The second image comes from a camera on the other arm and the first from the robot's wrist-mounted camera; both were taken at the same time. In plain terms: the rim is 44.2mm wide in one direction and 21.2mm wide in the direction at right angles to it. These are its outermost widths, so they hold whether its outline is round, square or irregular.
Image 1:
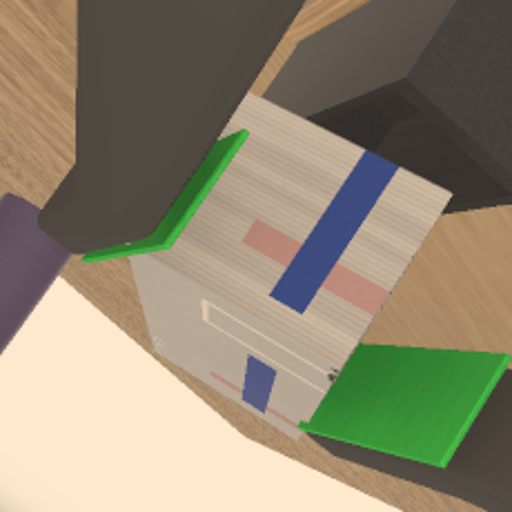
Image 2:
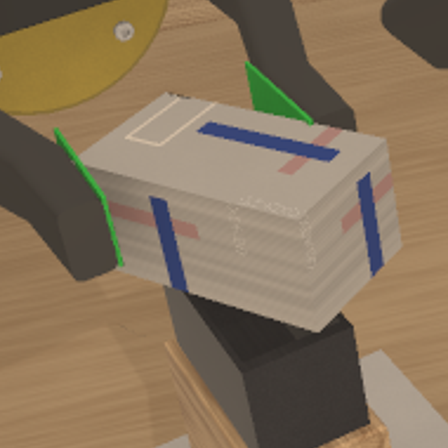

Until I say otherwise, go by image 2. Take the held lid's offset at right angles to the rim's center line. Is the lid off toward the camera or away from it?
toward
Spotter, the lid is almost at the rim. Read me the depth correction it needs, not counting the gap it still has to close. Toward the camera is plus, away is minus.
-2.3 mm
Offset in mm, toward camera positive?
2.3 mm
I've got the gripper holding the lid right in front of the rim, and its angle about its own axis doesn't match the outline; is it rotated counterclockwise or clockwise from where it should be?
It's rotated 30° counterclockwise from where it should be.
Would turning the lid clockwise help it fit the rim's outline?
Yes.
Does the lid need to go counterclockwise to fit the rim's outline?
No
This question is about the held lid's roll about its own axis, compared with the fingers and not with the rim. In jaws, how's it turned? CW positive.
-30°
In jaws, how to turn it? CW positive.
+30°
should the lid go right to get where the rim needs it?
no
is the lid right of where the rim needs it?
yes
